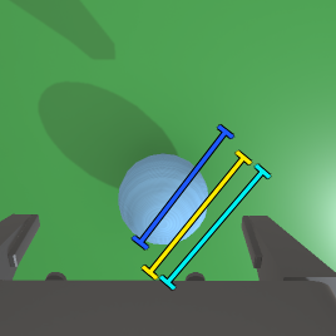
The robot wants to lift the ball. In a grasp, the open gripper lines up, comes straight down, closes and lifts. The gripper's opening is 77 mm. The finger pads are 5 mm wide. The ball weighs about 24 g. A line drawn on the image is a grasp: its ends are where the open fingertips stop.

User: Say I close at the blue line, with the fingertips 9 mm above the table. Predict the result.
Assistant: It's held firmly, and lifts cleanly.
